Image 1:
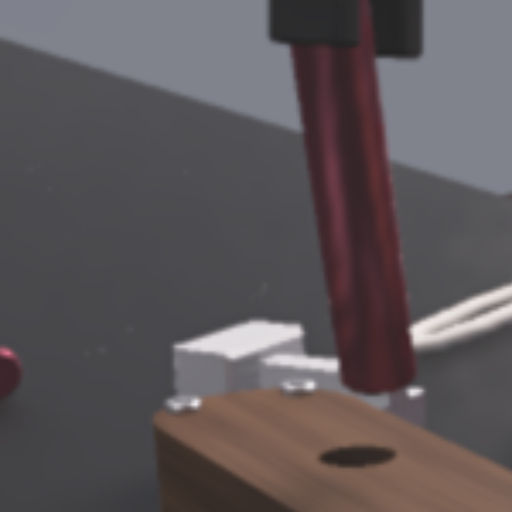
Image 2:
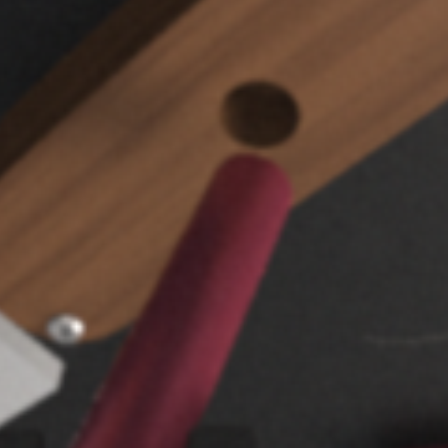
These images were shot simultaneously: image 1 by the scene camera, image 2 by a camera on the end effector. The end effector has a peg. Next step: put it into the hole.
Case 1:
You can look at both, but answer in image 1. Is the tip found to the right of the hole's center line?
yes
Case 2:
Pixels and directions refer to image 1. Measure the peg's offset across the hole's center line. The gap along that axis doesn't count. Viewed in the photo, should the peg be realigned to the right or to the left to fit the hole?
Left
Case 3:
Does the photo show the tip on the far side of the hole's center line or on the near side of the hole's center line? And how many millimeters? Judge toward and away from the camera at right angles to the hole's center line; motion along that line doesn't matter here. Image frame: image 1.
1.3 mm to the near side
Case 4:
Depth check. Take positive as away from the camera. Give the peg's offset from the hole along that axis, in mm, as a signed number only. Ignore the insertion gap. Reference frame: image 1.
-1.3
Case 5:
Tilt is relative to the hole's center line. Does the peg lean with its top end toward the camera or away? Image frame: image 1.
toward
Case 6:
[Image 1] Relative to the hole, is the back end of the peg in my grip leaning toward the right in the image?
No
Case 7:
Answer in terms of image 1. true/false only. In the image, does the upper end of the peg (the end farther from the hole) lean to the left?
true
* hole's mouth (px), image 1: (357, 456)
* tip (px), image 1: (379, 380)
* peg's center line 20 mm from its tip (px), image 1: (357, 222)
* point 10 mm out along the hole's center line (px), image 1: (352, 375)
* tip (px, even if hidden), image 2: (253, 185)
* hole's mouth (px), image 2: (259, 115)
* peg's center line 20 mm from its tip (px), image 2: (201, 294)
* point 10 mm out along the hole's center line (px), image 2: (255, 162)
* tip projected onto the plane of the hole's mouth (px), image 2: (257, 139)
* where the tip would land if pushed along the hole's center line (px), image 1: (383, 458)
